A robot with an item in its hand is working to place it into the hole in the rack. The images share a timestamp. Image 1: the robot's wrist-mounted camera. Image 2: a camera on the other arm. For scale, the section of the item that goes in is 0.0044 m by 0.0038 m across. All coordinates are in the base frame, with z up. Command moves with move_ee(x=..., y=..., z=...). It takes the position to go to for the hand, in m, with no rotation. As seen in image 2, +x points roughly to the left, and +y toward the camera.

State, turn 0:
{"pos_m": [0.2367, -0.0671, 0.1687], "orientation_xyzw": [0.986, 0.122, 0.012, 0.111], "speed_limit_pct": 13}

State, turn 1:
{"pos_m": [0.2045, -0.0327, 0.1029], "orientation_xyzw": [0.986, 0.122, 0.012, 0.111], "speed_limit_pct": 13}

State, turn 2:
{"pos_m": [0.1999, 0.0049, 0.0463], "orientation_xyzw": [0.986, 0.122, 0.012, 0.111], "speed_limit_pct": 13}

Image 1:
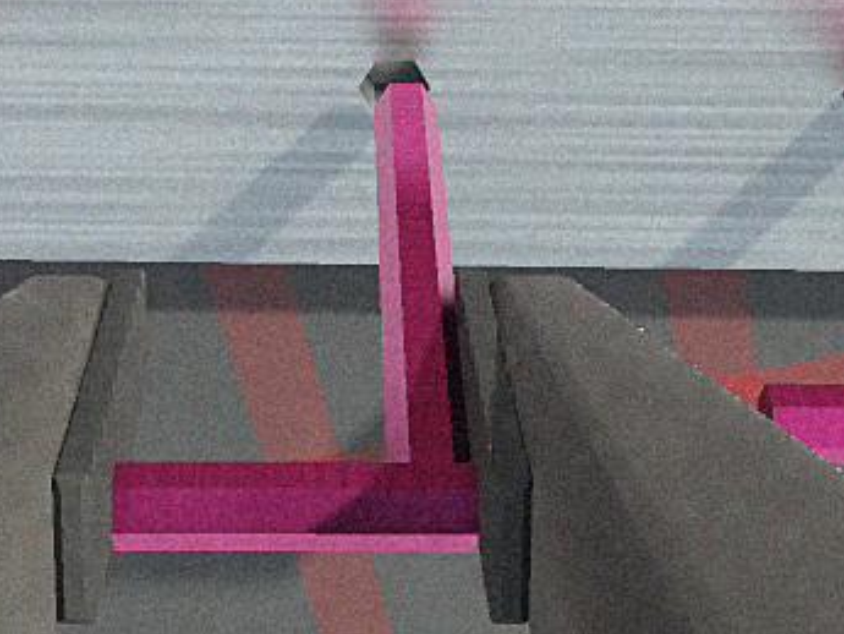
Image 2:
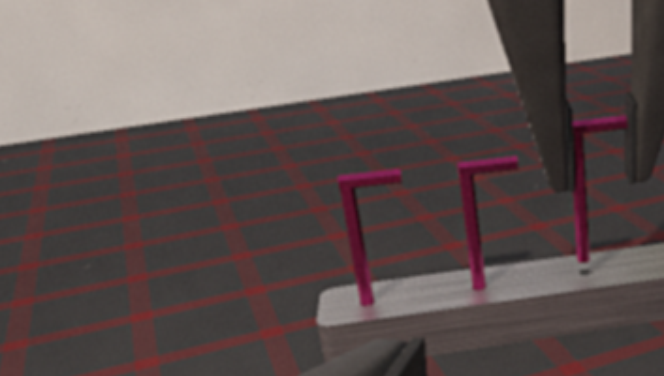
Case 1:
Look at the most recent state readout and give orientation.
[0.986, 0.122, 0.012, 0.111]

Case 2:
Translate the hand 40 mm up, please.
move_ee(x=0.1999, y=0.0049, z=0.0863)

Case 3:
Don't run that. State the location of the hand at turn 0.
[0.2367, -0.0671, 0.1687]

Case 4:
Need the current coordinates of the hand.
[0.1999, 0.0049, 0.0463]
